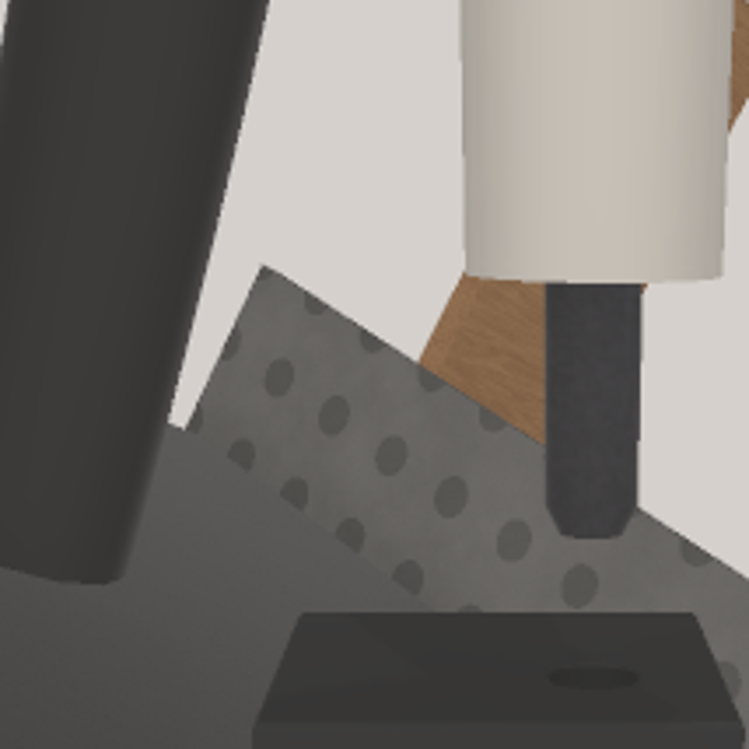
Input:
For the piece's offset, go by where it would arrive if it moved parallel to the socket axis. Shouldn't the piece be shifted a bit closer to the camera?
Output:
No
